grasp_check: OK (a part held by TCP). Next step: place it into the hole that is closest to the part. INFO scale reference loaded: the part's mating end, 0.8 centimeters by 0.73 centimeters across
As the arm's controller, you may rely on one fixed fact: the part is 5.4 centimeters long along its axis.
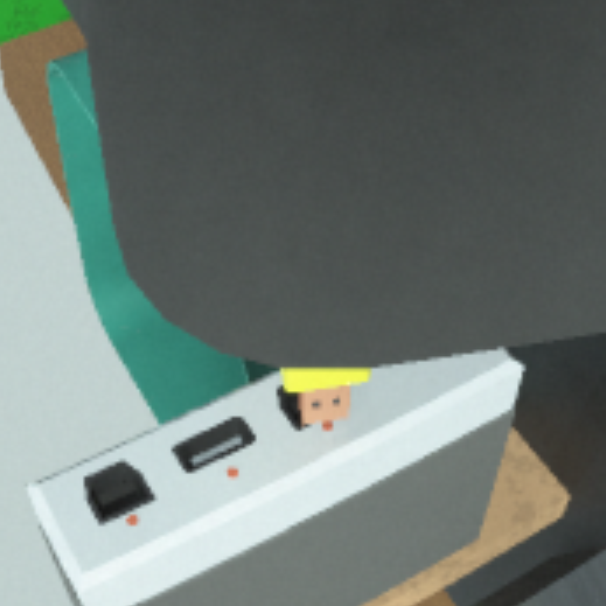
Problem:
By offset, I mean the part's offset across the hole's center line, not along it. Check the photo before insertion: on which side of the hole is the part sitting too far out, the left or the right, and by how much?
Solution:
The right, 2.6 mm

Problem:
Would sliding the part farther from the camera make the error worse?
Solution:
No

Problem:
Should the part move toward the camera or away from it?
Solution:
away

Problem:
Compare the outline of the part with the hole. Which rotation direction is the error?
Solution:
Clockwise
